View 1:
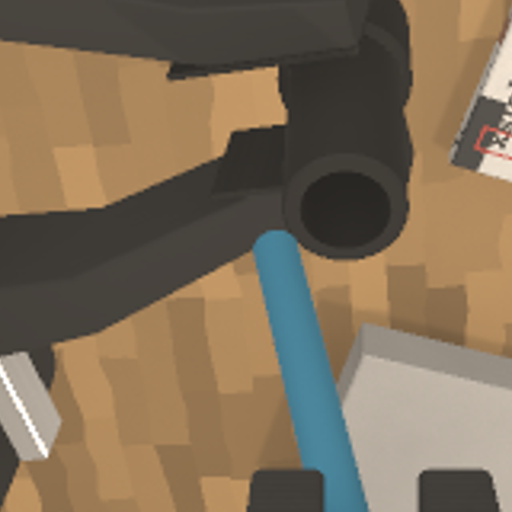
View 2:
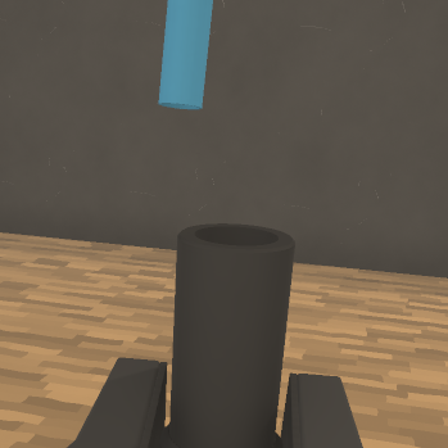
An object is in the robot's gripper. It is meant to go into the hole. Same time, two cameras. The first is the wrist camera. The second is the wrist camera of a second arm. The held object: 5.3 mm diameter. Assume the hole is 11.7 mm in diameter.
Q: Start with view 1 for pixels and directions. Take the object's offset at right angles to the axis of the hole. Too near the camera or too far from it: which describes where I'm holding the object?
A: Too near the camera.

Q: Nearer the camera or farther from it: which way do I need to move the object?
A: Farther from it.

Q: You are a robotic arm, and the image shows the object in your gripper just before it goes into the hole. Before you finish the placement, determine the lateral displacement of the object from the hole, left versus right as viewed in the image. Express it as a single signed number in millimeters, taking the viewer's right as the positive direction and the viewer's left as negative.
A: -8.4 mm

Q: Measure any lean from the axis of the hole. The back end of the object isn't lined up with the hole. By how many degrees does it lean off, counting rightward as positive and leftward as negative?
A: +10°

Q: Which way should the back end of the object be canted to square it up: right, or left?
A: It should be canted left.
